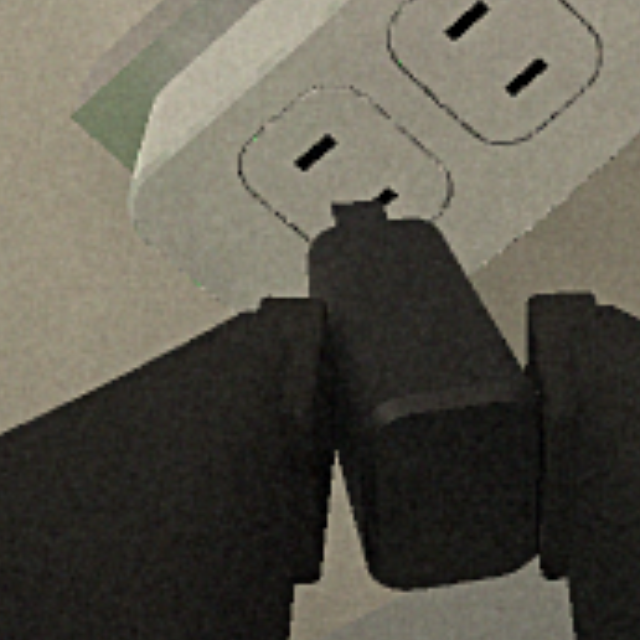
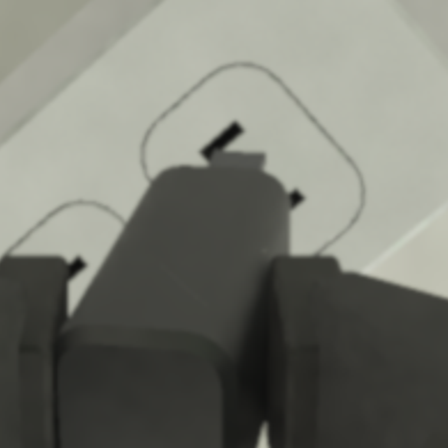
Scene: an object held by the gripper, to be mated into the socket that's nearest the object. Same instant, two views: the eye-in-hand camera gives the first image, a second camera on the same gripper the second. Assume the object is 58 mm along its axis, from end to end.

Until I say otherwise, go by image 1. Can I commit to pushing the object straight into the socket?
Not yet. Swing the object's rear end 6 degrees left and 9 degrees away from the camera, pivoting on its tip. Turn it 42 degrees counterclockwise, as seen from its rear end. Move the object 0.7 mm left. Then guide it straight in.

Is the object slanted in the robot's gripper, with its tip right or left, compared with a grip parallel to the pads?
left
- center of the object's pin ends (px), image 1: (357, 249)
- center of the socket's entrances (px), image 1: (346, 179)
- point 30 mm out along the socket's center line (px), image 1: (356, 296)
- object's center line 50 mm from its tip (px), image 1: (439, 455)
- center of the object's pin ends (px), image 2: (241, 203)
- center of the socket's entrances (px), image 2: (252, 175)
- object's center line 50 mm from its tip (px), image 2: (158, 408)
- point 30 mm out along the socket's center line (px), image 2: (243, 226)
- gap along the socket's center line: 18.9 mm
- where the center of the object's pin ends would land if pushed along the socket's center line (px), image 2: (246, 173)
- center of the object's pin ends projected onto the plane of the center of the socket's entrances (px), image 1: (351, 180)
